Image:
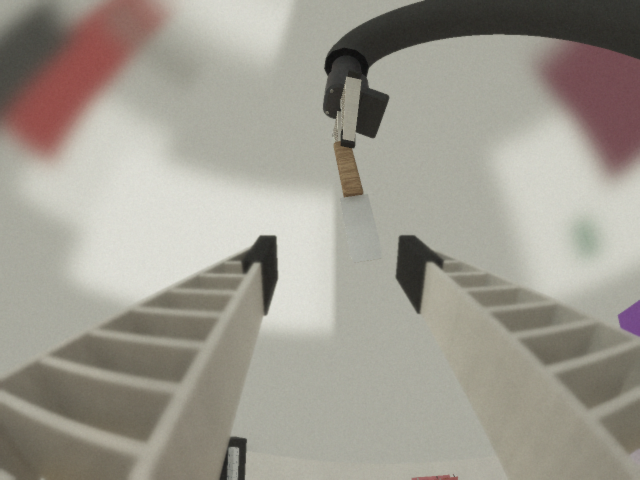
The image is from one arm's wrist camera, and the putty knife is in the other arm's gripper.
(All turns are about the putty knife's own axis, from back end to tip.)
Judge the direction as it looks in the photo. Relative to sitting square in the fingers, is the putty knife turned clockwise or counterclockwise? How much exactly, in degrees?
17° counterclockwise

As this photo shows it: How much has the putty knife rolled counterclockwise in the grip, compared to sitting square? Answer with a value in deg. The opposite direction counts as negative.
17

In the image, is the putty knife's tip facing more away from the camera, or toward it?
Toward

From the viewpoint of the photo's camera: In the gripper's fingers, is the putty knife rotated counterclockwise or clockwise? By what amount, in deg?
17° counterclockwise

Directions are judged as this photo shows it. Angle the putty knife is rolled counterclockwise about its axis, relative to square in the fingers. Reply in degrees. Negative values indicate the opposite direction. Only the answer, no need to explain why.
17
